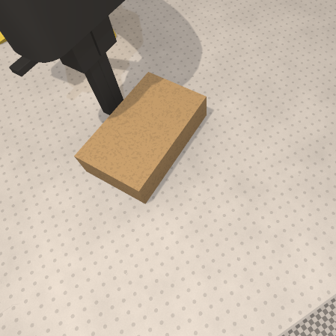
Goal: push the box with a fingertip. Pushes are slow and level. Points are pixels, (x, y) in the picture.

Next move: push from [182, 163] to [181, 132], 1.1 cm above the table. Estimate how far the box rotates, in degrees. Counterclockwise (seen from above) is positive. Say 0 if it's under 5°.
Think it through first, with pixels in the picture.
In the picture, it goes mostly up.
The center of mass is at [146, 133].
The push's line passes right of the center of mass.
Pushing up, right of the center of mass, turns it counterclockwise.
Answer: 12
